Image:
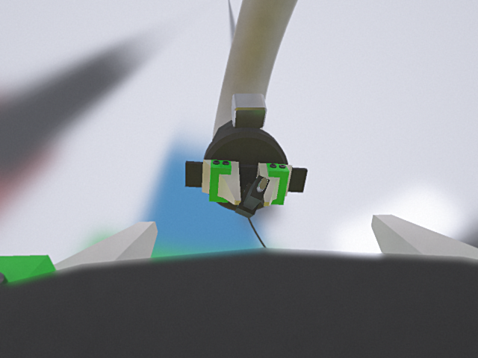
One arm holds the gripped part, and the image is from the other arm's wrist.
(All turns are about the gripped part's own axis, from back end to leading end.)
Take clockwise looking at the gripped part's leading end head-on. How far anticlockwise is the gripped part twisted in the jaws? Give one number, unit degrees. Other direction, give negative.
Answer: -22

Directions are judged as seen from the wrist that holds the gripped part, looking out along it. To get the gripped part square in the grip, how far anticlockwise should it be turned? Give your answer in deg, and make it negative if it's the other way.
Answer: -22
